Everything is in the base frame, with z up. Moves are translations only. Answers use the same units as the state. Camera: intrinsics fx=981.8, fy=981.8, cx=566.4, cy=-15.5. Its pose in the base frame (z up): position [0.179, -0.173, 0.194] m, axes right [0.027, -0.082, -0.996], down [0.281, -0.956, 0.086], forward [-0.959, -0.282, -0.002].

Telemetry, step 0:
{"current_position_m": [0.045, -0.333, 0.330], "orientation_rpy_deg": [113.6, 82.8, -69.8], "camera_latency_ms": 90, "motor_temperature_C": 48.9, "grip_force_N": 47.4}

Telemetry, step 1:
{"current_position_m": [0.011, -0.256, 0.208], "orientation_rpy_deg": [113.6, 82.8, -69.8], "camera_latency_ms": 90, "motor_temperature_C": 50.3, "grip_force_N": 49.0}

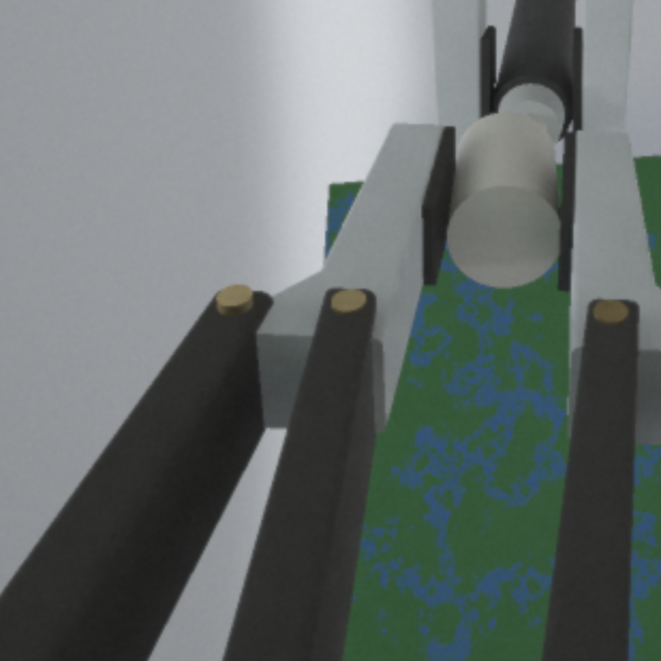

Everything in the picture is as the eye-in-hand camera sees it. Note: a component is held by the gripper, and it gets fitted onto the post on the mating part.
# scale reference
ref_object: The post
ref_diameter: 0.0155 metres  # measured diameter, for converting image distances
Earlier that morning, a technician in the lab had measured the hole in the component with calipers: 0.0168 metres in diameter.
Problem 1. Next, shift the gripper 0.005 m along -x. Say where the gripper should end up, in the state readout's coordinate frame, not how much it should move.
[0.006, -0.256, 0.208]
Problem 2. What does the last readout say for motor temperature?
50.3 C
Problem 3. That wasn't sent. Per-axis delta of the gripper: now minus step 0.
[-0.034, 0.077, -0.122]
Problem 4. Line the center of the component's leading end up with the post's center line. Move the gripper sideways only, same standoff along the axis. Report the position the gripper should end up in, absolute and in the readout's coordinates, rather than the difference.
[0.011, -0.262, 0.205]
